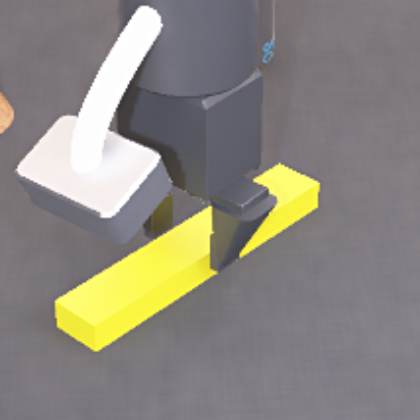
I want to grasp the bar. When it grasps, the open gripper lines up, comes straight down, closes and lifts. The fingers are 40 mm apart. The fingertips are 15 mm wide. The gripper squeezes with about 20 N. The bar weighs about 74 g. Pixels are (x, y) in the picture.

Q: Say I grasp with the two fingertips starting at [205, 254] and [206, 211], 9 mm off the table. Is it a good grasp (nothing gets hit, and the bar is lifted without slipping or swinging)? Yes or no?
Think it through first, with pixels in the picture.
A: Way in: a finger hits the bar at [189, 249].
Answer: No
